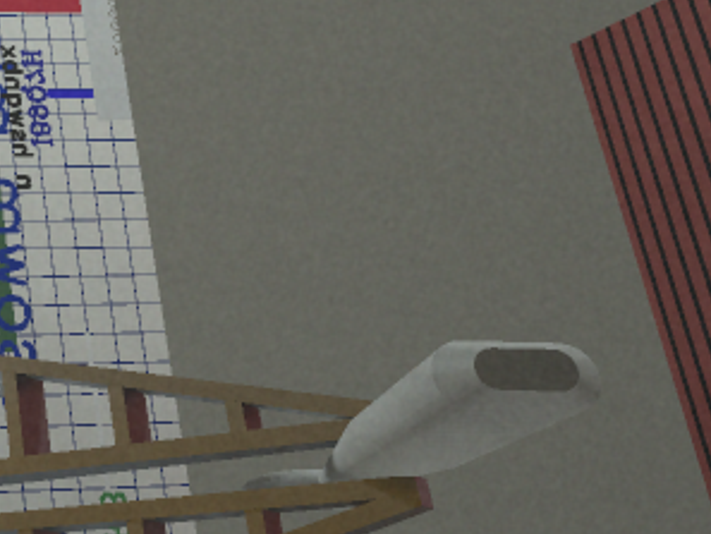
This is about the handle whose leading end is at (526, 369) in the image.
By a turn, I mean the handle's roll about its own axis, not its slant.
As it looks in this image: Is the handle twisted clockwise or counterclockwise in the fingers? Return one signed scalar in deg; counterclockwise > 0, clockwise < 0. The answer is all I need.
-5
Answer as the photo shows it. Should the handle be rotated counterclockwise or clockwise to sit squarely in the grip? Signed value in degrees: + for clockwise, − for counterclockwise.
-5
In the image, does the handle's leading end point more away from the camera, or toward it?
toward
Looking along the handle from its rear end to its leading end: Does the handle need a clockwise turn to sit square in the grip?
yes
